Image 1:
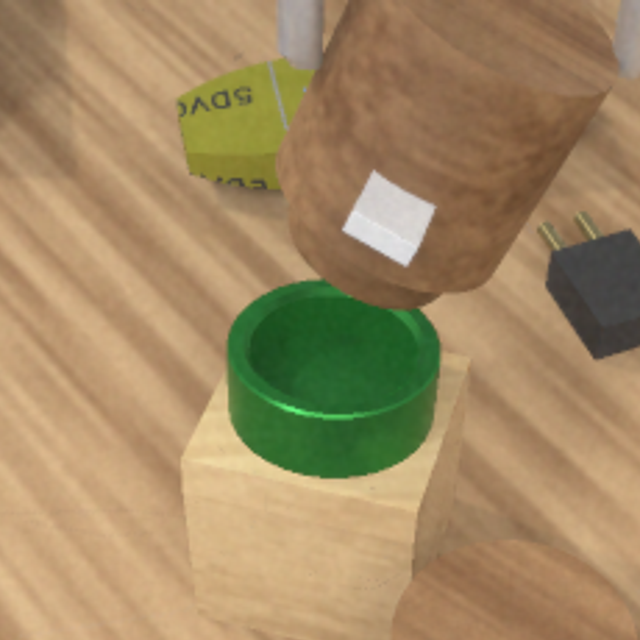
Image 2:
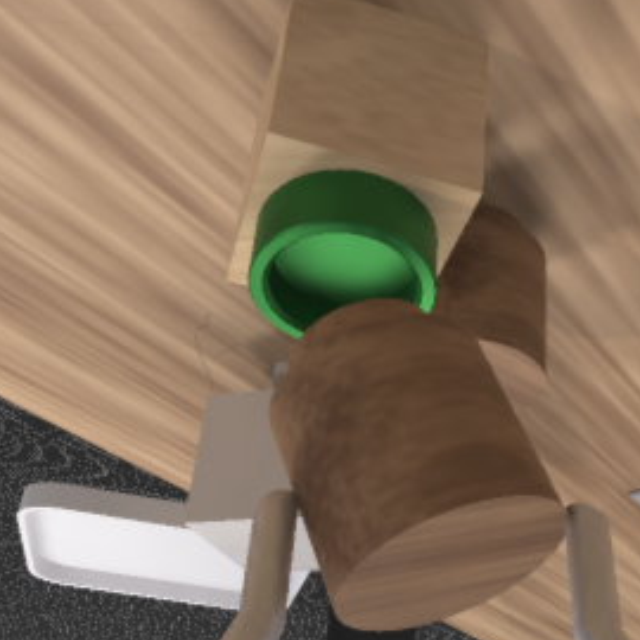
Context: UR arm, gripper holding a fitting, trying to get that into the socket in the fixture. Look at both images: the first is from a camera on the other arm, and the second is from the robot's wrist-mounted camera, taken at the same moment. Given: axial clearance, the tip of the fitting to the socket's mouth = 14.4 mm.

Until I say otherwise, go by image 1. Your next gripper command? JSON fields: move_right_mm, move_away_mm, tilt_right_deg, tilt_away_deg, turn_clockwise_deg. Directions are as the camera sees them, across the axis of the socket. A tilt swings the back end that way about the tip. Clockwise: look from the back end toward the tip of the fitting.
{"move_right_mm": -3.6, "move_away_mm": -2.7, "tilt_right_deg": -22, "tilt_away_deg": -1, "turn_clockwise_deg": 0}
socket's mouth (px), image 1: (334, 343)
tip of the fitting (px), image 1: (365, 251)
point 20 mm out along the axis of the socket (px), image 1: (340, 227)
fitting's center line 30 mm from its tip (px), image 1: (466, 67)
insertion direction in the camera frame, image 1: [-0.04, 0.63, 0.78]
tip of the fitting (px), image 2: (360, 351)
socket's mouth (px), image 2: (342, 291)
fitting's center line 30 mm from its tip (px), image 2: (429, 512)
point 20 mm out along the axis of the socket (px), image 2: (333, 388)
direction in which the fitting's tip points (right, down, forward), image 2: [-0.34, -0.77, 0.54]
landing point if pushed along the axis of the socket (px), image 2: (365, 282)
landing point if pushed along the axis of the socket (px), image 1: (359, 333)
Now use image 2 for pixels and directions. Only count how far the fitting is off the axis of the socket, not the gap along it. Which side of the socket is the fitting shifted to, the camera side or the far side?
The camera side, 2.7 mm.
